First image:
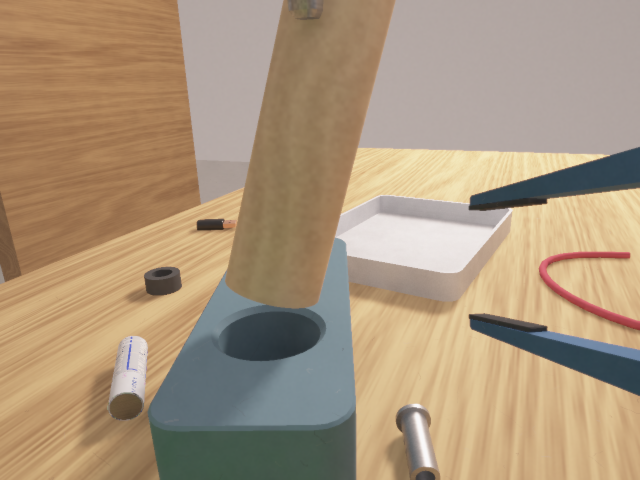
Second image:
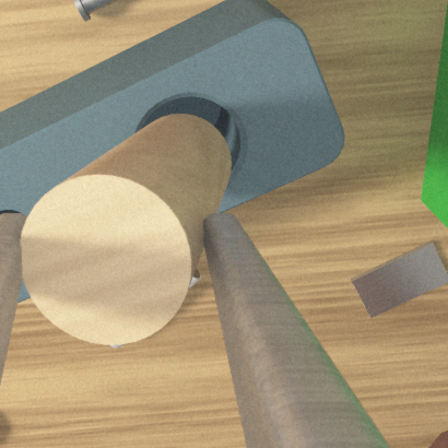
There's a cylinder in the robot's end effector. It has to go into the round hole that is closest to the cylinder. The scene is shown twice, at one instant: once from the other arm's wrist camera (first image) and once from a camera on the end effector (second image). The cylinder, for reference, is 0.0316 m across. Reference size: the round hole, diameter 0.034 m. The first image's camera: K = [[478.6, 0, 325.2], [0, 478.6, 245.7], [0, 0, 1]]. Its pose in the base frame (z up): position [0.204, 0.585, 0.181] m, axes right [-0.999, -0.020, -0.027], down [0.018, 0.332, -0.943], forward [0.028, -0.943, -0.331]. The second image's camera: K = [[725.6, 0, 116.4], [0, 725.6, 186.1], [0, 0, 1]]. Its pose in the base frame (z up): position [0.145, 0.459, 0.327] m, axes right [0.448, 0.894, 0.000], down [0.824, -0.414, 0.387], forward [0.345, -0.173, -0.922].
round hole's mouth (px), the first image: [269, 329]
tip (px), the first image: [272, 288]
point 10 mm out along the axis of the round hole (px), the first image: [267, 302]
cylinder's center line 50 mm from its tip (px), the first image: [307, 138]
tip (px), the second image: [180, 163]
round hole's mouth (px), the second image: [189, 148]
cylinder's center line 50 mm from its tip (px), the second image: [153, 198]
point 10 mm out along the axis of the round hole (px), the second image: [192, 159]
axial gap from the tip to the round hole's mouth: 13 mm
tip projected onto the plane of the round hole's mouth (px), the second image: [177, 149]
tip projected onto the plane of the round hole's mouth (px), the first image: [275, 323]
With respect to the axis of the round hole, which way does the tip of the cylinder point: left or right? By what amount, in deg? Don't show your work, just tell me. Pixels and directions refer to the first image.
left, 16°
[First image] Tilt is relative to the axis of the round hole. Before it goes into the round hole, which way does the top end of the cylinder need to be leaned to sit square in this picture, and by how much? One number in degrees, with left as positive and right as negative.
16°
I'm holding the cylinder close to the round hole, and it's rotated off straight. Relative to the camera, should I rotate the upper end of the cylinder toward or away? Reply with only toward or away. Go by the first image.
toward
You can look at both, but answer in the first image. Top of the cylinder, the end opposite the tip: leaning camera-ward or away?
Away
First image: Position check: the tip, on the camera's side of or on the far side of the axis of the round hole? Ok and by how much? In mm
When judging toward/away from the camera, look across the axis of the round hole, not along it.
far side, 4 mm
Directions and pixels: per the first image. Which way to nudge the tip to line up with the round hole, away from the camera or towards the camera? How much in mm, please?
towards, 4 mm
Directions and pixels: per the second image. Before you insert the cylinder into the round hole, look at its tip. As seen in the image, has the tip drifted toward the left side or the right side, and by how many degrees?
The right side, 9 degrees
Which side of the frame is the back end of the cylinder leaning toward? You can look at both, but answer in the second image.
Left
